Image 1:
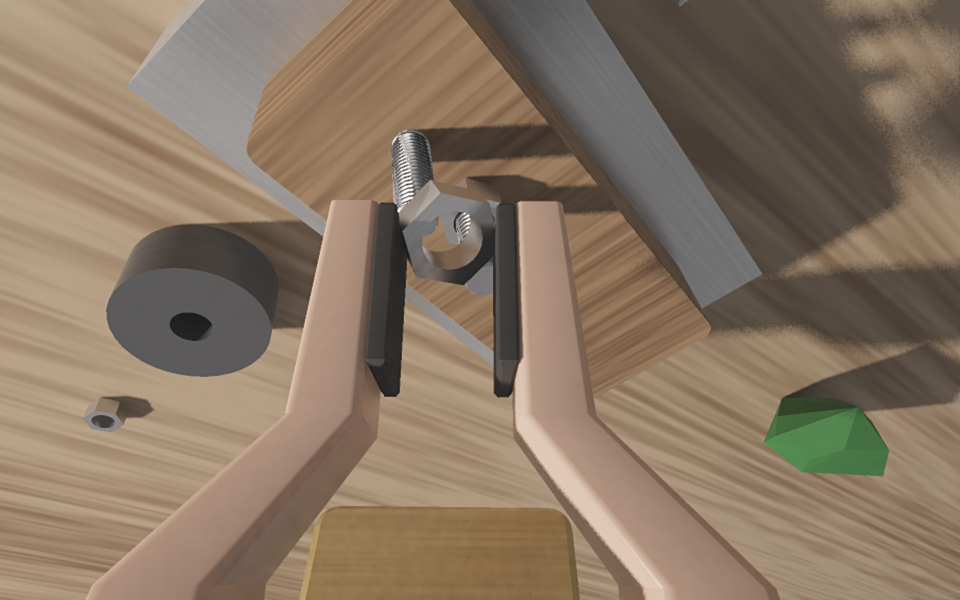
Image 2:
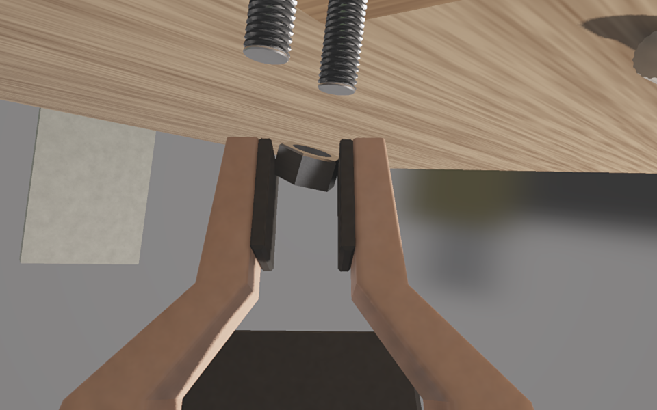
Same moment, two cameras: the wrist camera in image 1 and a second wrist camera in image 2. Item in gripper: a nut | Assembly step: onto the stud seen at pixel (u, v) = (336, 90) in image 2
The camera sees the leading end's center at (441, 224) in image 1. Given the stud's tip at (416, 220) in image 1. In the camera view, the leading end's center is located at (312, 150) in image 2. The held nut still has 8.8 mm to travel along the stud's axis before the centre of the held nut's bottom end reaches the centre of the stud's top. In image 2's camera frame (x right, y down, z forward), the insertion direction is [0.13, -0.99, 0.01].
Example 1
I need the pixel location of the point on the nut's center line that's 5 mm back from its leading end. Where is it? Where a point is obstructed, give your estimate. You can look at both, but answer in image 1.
(452, 240)
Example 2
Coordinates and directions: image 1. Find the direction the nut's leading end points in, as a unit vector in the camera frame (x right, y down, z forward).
[-0.28, -0.44, 0.86]
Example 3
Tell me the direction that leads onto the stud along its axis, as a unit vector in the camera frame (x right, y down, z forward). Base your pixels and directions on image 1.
[-0.12, -0.67, 0.73]
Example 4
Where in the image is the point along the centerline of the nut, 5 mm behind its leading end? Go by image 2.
(303, 179)
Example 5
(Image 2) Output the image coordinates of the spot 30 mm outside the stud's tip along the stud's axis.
(311, 287)
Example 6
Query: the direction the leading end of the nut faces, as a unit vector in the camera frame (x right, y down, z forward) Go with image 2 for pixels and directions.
[0.29, -0.92, -0.25]
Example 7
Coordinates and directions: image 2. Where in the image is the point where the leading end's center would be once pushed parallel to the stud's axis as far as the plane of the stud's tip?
(319, 97)
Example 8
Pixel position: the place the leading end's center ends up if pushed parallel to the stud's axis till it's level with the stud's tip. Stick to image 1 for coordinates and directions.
(436, 182)
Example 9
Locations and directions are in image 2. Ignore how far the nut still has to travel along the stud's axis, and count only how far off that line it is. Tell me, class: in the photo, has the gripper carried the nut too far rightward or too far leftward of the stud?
It has carried it too far leftward.
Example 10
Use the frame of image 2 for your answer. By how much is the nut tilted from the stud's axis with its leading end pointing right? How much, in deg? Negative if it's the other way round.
9
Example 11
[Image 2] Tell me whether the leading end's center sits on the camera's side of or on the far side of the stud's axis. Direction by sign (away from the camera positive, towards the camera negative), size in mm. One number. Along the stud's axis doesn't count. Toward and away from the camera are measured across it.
6
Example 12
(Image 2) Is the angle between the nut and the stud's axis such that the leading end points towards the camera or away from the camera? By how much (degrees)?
15 degrees towards
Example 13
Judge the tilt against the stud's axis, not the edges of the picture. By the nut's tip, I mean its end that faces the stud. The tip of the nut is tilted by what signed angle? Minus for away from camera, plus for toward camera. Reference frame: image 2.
+15°
